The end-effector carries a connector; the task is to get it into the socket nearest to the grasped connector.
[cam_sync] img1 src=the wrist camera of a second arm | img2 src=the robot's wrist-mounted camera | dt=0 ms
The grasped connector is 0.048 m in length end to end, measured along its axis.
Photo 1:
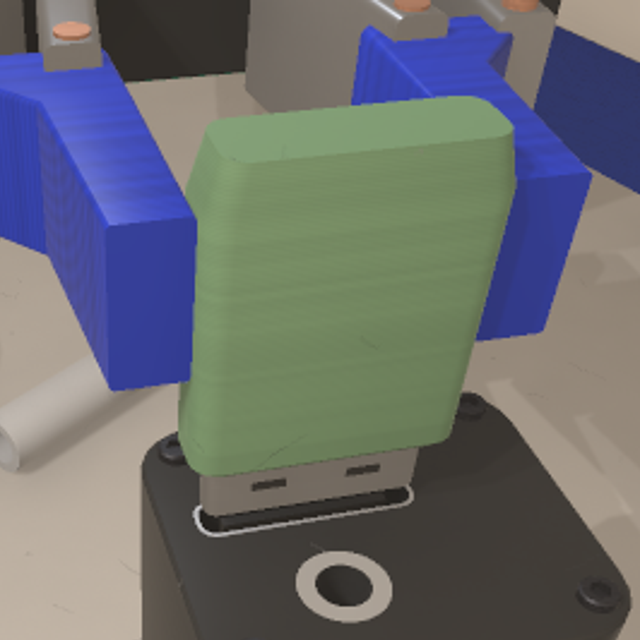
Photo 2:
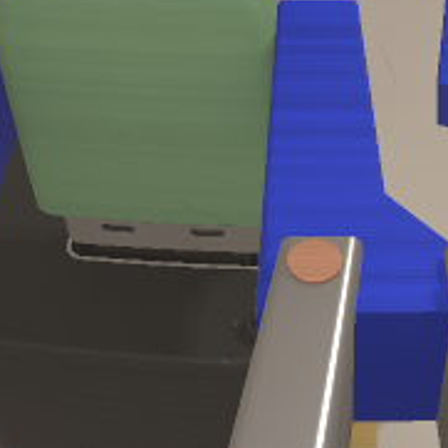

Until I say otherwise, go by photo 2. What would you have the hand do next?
It's lined up and straight, so slide it straight in.
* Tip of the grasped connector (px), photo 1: (306, 489)
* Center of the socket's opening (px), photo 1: (304, 504)
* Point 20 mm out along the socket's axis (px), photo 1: (323, 380)
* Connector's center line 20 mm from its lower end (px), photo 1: (325, 361)
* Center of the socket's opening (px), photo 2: (169, 248)
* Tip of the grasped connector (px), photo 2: (168, 236)
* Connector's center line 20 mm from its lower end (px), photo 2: (151, 139)
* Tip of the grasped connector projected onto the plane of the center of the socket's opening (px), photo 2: (170, 248)
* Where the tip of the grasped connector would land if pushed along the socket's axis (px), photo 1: (303, 504)
